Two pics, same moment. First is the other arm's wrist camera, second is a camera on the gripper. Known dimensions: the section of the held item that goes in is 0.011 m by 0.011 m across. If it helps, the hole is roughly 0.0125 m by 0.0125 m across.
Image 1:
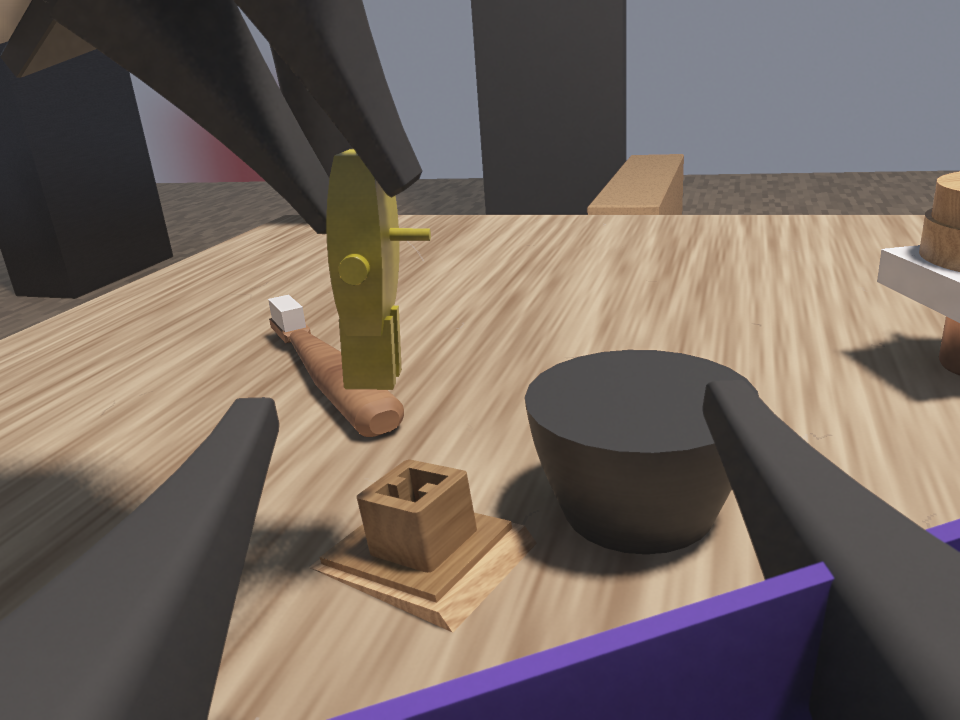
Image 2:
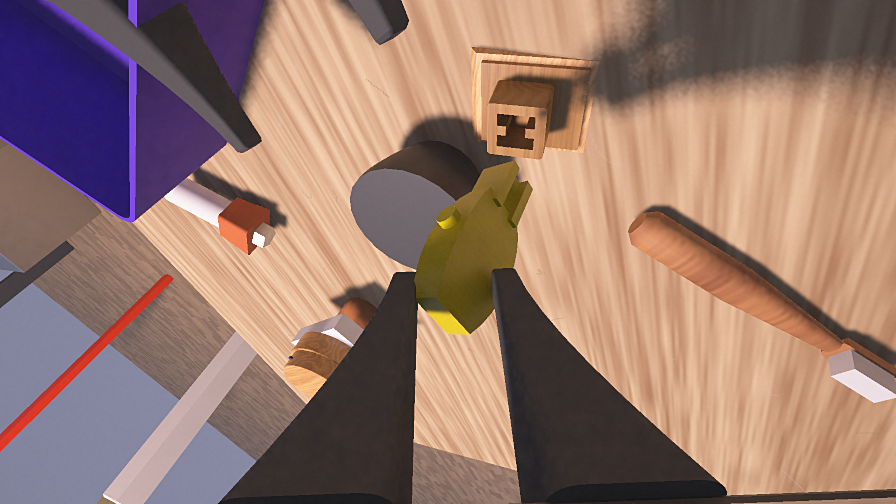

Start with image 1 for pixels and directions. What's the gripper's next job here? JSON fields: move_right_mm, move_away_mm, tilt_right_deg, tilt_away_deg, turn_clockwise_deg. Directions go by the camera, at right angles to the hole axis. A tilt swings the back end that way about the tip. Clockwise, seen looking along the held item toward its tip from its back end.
{"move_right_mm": 3.5, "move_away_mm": -0.8, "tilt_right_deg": -8, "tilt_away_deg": 2, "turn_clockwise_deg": 31}
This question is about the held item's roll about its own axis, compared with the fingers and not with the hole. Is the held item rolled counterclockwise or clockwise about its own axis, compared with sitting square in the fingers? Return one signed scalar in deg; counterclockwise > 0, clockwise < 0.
36
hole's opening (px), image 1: [411, 484]
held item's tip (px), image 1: [373, 380]
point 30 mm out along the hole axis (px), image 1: [386, 365]
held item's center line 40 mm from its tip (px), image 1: [362, 199]
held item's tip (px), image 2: [508, 178]
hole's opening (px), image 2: [515, 132]
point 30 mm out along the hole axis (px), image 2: [496, 188]
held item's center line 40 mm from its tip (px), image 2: [456, 285]
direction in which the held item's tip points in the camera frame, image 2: [0.39, -0.74, 0.55]
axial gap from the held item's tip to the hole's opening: 27 mm
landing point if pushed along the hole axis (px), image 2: [524, 127]
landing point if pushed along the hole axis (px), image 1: [396, 486]
